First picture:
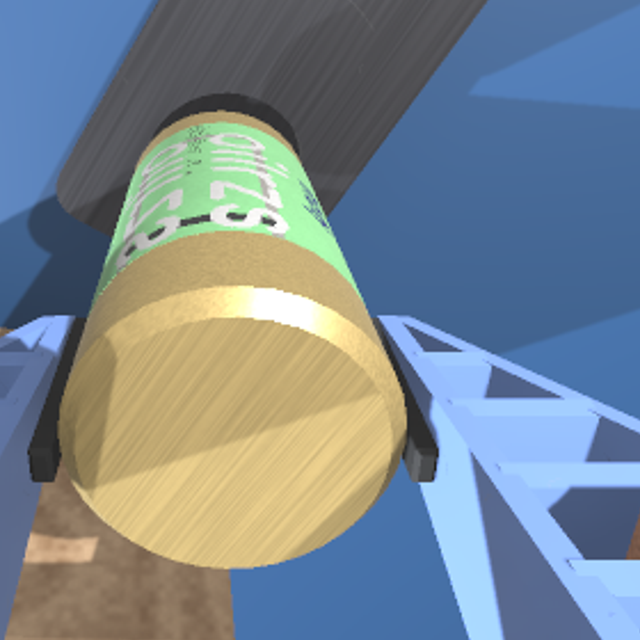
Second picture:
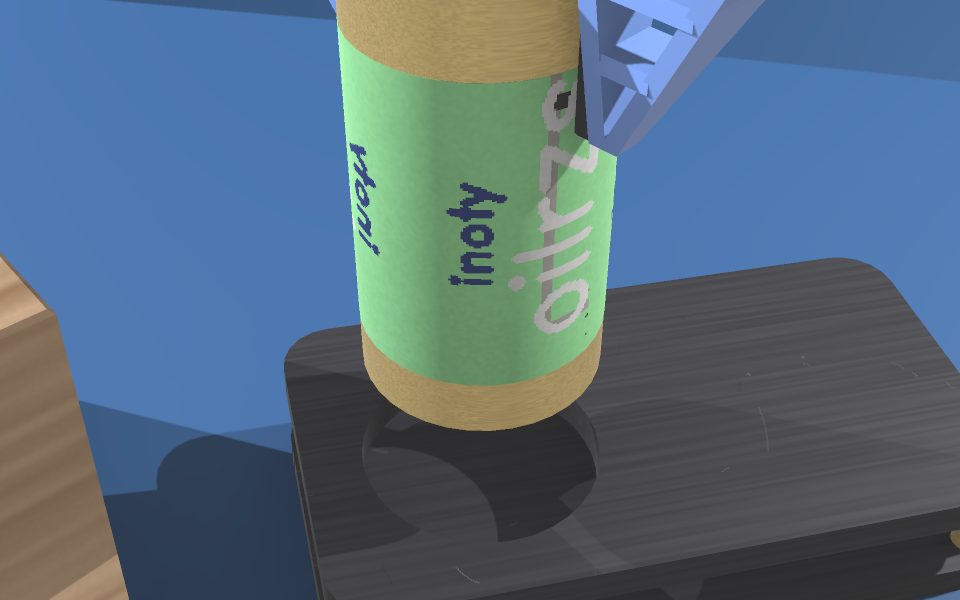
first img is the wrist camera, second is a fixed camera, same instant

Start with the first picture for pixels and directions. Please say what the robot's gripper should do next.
Swing the gripped container's rear end 2.1° right, pivoting on its leading end. Shift the gripped container 2 mm right and 2 mm to the far side. Then guide it straight in.
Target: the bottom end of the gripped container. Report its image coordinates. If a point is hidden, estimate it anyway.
(218, 192)
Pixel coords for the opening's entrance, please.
(224, 172)
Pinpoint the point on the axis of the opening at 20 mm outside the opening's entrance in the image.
(230, 205)
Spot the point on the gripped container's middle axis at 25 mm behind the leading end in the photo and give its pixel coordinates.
(221, 246)
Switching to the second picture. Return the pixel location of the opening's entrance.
(481, 447)
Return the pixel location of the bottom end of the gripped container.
(481, 355)
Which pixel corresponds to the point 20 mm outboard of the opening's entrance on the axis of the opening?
(485, 355)
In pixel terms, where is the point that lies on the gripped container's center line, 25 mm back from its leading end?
(482, 221)
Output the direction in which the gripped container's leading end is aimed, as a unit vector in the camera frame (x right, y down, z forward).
[0.00, 0.77, 0.64]
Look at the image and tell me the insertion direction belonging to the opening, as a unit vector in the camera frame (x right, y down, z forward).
[-0.03, 0.75, 0.66]
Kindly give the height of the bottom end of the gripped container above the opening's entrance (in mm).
17 mm
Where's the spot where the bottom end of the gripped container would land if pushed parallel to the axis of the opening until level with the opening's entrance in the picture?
(478, 434)
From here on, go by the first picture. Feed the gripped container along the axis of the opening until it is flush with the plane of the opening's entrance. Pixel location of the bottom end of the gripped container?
(214, 165)
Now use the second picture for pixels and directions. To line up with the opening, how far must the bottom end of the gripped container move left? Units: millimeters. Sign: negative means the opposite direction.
-1
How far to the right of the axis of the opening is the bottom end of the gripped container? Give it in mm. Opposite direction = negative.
-1
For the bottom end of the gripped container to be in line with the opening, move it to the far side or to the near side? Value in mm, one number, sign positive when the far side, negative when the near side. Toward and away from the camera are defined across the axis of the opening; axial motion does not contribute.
-3
